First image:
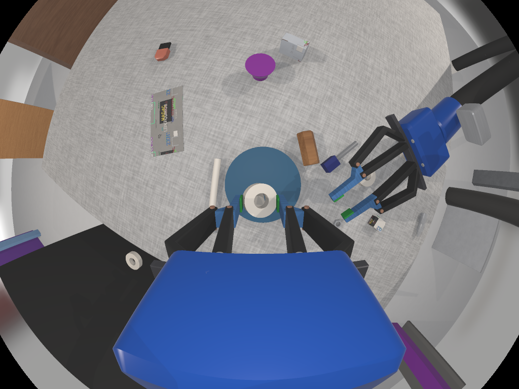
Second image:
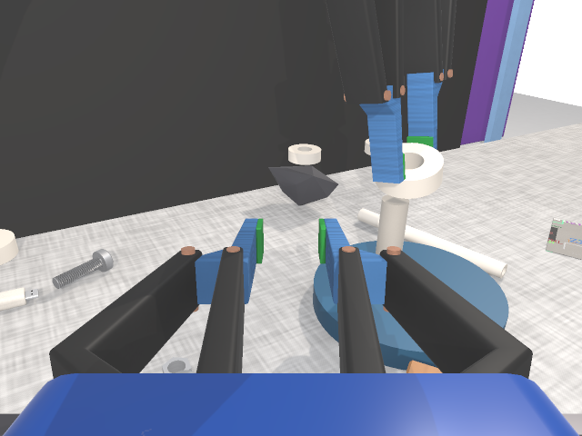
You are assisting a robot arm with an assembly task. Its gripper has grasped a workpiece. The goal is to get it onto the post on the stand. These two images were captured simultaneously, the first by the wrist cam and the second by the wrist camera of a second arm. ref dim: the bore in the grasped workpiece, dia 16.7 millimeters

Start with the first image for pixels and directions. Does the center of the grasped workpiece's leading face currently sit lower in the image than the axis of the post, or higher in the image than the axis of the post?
Higher
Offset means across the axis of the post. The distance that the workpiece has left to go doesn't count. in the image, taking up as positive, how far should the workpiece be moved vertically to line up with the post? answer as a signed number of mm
-5.9 mm
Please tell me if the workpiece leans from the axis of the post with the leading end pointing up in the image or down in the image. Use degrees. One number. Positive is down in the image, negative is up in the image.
1
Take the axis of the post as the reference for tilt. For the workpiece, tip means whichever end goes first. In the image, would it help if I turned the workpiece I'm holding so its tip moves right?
Yes
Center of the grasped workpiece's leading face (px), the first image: (258, 199)
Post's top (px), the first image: (258, 202)
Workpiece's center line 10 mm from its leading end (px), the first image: (260, 200)
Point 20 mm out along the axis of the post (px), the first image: (258, 205)
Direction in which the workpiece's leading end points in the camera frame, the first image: [-0.29, -0.10, 0.95]
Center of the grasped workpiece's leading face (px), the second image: (408, 178)
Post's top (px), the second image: (395, 199)
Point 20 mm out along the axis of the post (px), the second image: (399, 168)
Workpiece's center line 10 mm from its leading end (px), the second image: (408, 164)
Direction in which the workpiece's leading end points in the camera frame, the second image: [0.15, 0.75, 0.64]
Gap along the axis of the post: 1.48 cm
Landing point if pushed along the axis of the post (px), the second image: (404, 202)
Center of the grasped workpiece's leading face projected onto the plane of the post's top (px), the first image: (258, 197)
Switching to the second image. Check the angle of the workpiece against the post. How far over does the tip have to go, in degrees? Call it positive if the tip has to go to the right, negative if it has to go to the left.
-6°
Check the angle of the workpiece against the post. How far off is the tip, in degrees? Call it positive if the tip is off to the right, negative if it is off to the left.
+6°
